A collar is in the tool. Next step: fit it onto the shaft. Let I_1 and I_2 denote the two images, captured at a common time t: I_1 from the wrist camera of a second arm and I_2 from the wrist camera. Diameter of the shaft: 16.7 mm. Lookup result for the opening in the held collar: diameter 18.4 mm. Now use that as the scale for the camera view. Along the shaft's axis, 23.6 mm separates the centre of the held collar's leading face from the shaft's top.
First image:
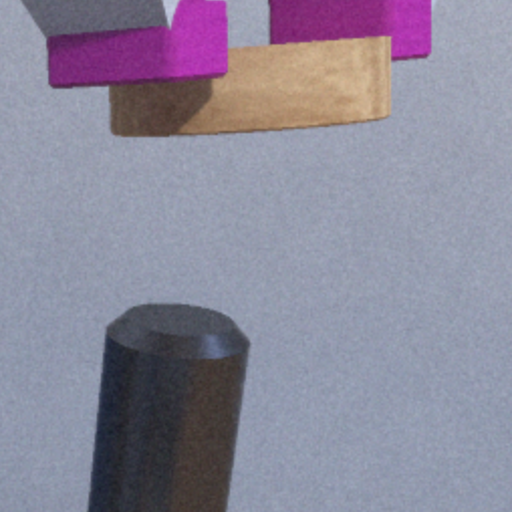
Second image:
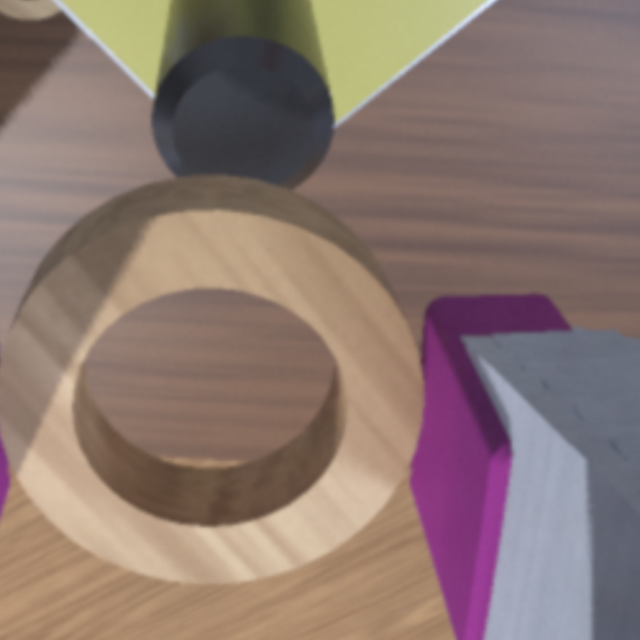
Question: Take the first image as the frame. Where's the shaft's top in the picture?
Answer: (179, 318)

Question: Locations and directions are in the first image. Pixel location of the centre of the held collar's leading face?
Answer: (248, 125)

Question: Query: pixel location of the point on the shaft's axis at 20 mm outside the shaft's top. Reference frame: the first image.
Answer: (200, 145)

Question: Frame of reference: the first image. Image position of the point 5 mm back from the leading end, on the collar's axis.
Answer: (247, 76)

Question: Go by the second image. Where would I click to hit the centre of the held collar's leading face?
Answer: (209, 361)

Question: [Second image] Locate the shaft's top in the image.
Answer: (243, 131)

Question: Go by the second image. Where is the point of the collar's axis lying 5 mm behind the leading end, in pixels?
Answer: (209, 393)

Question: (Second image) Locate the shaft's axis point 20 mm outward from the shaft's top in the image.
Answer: (246, 248)

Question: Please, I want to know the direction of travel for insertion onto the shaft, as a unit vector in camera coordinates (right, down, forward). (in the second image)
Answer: [0.02, -0.43, 0.90]

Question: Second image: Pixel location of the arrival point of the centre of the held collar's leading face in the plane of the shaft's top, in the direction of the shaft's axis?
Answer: (214, 205)

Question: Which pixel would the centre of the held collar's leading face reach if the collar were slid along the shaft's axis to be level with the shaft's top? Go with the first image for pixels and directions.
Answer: (219, 339)

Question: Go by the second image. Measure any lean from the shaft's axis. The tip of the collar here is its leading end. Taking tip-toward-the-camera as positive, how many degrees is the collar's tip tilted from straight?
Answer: -10.9 degrees

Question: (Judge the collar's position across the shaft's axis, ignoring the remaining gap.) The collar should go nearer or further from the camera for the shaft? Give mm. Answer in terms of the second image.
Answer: Nearer, 7.5 mm.

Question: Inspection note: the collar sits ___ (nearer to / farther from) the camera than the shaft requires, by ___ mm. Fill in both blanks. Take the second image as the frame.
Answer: Farther from, 7.5 mm
